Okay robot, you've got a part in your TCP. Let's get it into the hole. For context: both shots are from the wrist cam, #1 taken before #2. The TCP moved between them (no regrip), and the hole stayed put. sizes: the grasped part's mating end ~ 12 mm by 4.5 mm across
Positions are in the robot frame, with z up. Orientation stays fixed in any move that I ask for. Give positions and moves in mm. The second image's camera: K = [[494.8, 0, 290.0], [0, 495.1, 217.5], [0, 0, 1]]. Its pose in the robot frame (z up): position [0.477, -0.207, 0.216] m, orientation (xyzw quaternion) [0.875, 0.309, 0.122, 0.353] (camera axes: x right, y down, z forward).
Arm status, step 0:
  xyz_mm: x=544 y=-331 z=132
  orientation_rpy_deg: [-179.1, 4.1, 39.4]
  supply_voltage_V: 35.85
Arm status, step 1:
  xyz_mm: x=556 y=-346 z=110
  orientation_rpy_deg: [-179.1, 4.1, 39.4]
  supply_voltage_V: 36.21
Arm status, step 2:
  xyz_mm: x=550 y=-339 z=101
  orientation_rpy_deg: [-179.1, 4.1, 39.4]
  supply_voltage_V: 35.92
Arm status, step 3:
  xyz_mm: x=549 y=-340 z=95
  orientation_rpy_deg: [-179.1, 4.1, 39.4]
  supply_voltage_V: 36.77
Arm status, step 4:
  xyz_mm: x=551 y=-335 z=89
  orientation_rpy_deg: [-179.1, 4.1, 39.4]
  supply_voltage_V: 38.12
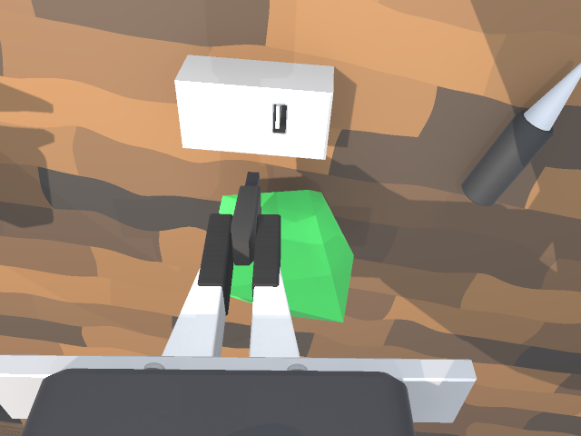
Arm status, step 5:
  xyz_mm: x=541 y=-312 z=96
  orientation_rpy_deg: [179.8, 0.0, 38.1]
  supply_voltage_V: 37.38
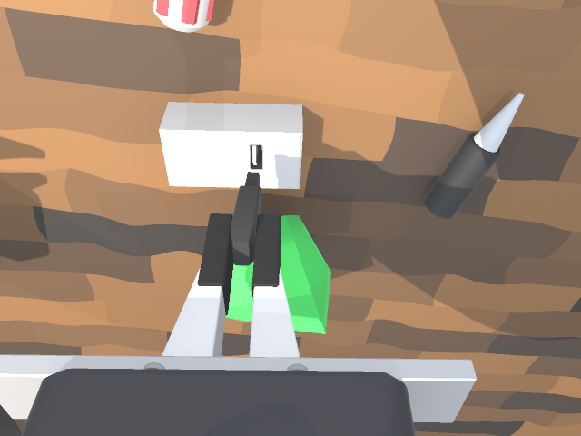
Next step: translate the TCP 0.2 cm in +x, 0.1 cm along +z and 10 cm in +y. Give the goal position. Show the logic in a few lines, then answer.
Now at x=541 y=-312 z=96
Move by x=2 y=100 z=1
x: 541 + 2 = 543
y: -312 + 100 = -212
z: 96 + 1 = 97
Final answer: x=543 y=-212 z=97
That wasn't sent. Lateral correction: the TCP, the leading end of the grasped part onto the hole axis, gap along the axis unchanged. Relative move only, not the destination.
x=2 y=-2 z=0
